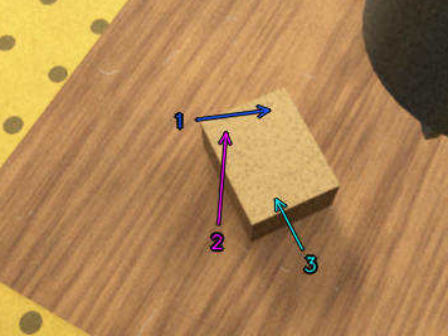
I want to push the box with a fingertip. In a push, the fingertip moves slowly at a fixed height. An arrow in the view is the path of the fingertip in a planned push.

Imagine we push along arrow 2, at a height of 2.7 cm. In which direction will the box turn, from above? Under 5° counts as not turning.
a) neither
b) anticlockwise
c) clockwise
c
